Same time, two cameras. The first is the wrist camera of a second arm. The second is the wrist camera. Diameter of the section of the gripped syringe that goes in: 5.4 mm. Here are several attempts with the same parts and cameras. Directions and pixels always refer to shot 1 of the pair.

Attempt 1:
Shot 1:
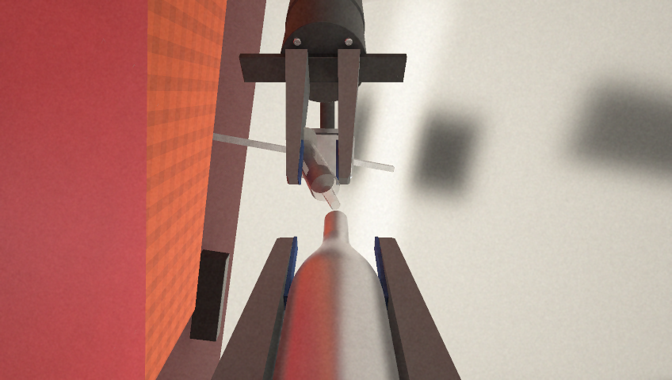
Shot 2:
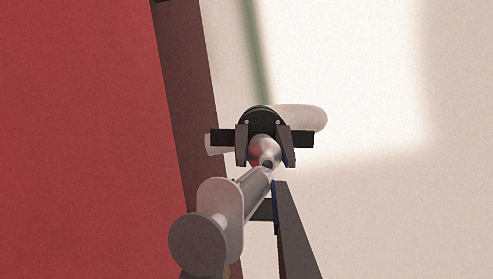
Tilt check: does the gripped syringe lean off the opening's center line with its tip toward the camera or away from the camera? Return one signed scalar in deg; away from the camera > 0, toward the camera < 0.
3
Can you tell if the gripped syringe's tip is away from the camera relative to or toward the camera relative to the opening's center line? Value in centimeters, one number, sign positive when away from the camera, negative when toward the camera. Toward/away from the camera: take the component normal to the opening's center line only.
-0.21
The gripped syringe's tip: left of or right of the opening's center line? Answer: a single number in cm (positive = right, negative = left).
-0.02
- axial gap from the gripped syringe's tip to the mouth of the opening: 0.98 cm

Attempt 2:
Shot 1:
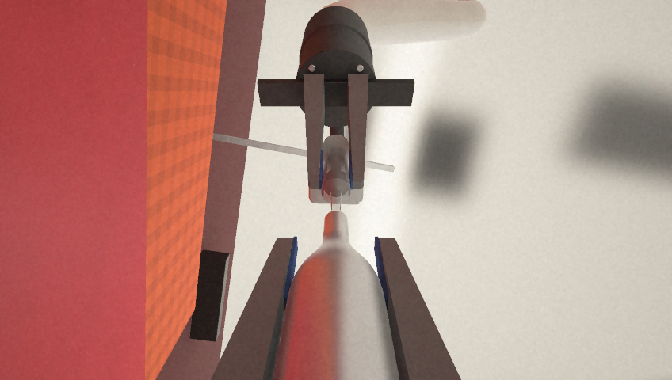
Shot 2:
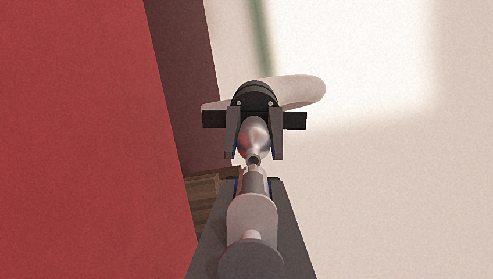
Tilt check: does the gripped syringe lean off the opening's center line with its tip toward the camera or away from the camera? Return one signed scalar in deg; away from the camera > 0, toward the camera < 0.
0
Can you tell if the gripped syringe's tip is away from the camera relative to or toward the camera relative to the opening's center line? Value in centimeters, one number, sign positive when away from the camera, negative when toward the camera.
0.00
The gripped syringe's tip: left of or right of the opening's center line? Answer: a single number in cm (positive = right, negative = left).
0.00
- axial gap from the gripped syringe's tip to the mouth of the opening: 1.16 cm

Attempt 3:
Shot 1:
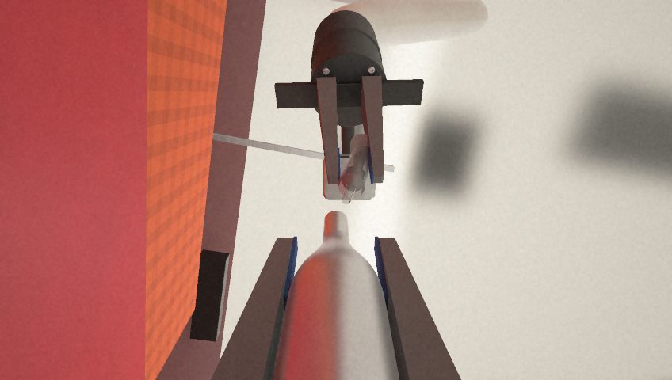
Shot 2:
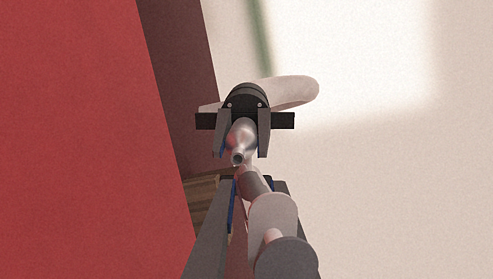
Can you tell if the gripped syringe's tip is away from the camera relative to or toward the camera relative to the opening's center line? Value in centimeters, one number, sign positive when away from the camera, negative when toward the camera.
0.32
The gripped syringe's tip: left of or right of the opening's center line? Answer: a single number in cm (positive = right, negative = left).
0.48
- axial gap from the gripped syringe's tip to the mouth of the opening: 2.58 cm

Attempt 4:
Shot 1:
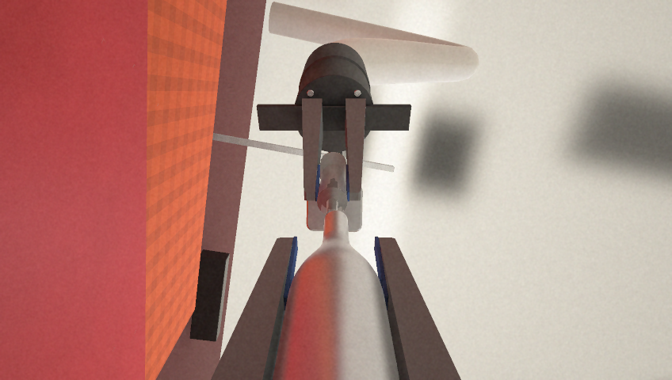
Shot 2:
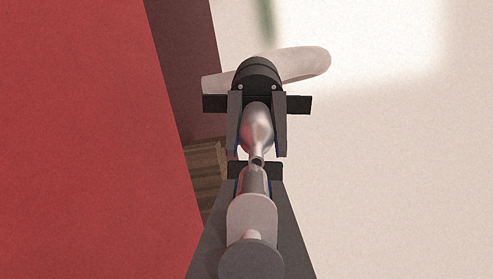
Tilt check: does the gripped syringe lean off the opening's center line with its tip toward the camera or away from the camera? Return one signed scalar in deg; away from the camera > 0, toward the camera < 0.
-8
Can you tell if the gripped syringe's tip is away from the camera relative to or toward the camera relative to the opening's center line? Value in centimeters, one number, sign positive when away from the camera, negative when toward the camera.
0.01
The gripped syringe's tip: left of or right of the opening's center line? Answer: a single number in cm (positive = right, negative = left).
-0.18
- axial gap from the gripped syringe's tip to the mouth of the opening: 0.54 cm

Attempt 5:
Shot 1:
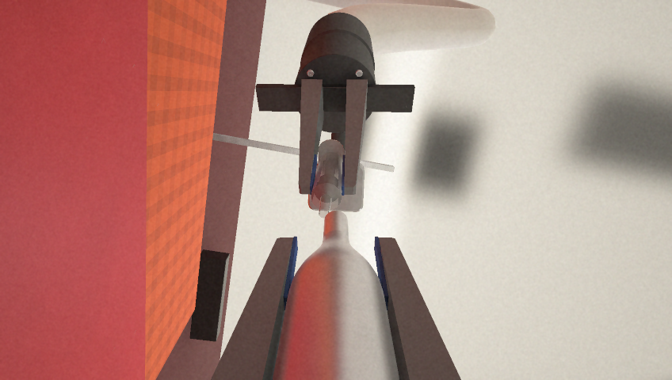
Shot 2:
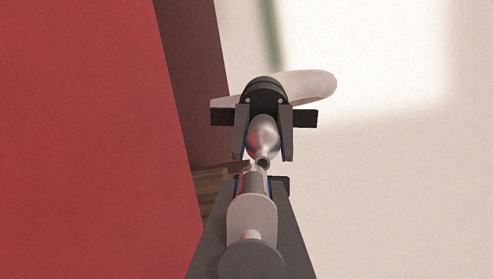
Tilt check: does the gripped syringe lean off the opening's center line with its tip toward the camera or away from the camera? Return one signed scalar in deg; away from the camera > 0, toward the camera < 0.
-1
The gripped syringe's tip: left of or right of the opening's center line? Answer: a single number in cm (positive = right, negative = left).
-0.52
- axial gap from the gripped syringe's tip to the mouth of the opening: 0.62 cm
